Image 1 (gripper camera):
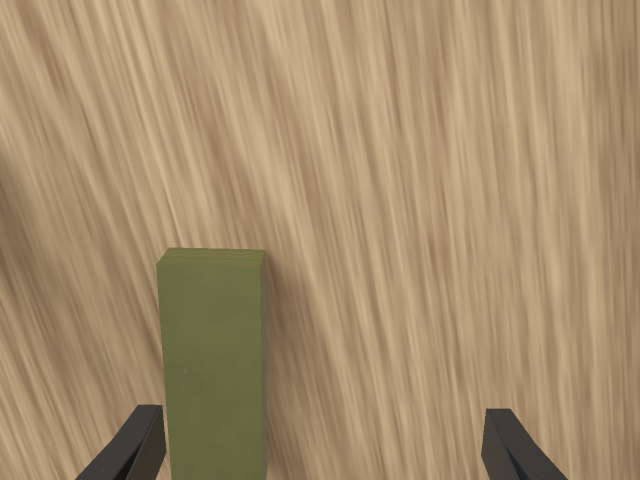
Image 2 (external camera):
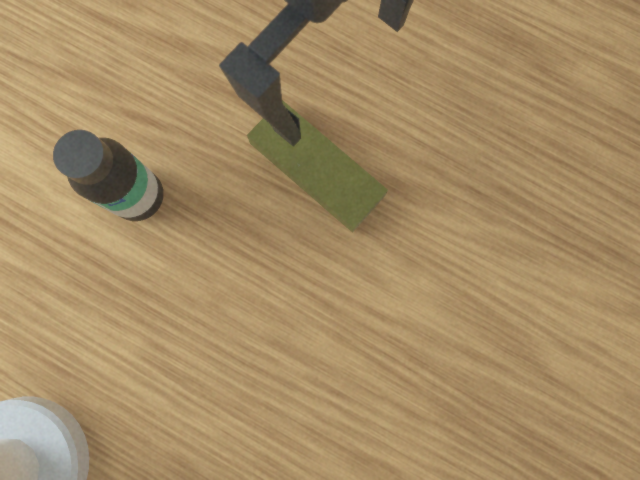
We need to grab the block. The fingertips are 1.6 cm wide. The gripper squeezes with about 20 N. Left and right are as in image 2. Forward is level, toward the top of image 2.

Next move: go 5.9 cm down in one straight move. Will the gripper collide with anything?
Yes.
